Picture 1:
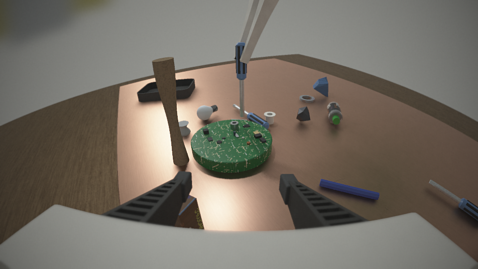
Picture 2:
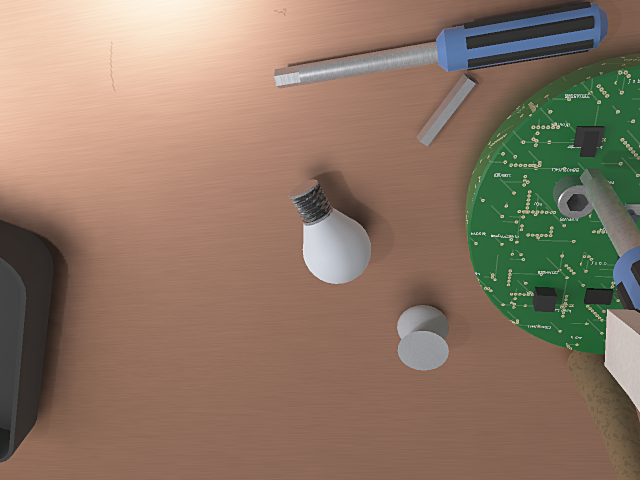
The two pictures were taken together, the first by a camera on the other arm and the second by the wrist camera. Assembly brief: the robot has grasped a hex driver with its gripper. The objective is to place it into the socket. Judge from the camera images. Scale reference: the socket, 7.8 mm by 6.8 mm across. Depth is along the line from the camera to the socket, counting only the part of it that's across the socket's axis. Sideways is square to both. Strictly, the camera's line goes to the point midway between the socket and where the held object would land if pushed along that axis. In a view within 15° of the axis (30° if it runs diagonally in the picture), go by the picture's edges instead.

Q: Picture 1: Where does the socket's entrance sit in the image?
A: (234, 122)
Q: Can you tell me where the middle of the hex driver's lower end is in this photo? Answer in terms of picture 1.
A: (242, 116)
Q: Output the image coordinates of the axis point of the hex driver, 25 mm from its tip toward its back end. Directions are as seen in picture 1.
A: (241, 101)
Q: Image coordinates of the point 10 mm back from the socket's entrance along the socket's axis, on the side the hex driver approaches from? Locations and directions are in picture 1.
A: (234, 117)
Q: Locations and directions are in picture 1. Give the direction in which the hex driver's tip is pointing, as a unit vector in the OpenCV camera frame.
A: [0.02, 0.89, 0.46]
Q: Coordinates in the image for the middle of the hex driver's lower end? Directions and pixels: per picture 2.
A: (591, 176)
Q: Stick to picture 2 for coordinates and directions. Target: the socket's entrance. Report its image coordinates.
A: (577, 202)
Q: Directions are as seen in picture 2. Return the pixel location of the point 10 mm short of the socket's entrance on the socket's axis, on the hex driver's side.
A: (584, 215)
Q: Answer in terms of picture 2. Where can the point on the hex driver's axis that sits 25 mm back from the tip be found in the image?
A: (608, 206)
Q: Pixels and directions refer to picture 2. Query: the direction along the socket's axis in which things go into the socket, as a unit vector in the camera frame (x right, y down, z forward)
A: [0.14, -0.49, 0.86]
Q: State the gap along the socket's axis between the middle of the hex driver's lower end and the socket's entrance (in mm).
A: 8.6
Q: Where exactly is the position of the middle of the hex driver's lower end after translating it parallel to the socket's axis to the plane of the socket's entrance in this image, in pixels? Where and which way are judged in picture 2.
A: (584, 167)
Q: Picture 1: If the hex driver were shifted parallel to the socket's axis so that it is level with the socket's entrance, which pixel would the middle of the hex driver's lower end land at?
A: (242, 121)
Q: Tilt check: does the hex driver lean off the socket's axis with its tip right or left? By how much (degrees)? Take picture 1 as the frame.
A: 1° left
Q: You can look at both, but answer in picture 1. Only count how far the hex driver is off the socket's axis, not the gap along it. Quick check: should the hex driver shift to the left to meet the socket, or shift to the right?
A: It should shift to the left.
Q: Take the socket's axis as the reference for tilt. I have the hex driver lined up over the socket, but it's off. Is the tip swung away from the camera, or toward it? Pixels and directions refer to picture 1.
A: Toward the camera.
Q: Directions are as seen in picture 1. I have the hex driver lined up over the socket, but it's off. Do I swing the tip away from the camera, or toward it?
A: Away from the camera.
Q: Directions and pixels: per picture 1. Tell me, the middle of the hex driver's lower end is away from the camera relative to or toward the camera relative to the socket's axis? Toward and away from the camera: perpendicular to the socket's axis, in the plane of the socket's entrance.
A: away
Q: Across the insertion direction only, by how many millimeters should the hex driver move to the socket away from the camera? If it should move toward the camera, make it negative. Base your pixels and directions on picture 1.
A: -4.5 mm
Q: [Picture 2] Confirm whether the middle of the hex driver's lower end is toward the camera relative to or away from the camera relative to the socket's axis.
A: toward
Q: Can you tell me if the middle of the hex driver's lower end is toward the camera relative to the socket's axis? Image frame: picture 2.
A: yes
